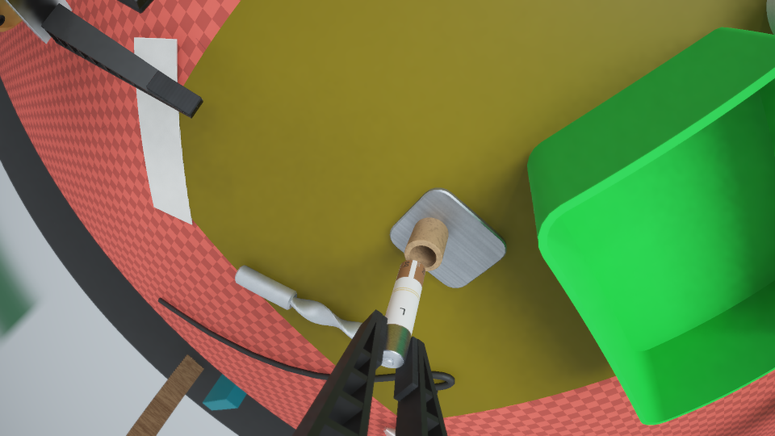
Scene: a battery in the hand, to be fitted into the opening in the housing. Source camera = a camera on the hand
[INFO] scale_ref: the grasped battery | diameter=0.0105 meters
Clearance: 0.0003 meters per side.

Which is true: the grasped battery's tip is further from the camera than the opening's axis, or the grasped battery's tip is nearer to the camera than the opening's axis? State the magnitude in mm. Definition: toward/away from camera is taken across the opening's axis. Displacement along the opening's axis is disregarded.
5.2 mm further
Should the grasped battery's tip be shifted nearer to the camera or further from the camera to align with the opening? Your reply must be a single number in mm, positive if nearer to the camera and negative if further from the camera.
5.2
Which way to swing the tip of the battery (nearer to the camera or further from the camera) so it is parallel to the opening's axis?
further
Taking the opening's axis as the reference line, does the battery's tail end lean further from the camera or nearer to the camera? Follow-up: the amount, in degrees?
1.7° further
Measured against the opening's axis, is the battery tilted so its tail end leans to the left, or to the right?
right
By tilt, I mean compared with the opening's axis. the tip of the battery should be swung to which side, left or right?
right
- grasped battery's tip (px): [412, 269]
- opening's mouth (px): [422, 256]
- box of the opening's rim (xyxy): [409, 245, 436, 267]
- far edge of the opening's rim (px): [419, 266]
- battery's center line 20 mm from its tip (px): [403, 305]
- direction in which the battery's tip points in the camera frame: [0.21, -0.55, 0.81]
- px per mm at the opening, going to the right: 2.5
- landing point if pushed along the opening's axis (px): [414, 264]
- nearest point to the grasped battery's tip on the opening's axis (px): [421, 261]
